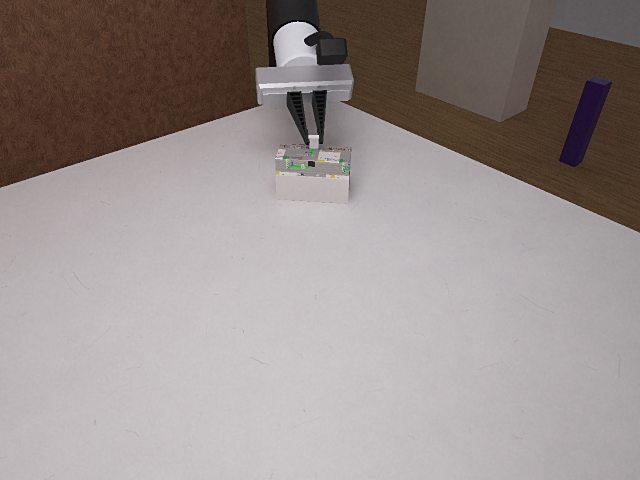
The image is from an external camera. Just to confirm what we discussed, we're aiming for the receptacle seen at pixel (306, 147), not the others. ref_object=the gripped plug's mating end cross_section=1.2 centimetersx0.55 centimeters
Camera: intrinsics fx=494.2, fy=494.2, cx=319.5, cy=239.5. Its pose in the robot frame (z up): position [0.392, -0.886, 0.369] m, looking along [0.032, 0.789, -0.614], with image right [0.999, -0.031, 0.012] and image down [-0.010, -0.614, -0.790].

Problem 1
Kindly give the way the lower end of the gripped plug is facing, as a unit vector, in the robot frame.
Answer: [0.03, 0.22, -0.98]
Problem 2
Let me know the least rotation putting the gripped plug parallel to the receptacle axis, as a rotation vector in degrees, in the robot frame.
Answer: [-12, 2, 0]
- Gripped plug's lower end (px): [314, 147]
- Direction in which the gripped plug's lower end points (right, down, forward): [0.01, 0.64, 0.77]
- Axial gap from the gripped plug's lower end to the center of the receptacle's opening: 2.7 mm
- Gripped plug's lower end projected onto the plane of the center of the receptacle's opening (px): [314, 149]
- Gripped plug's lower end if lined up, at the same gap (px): [305, 145]
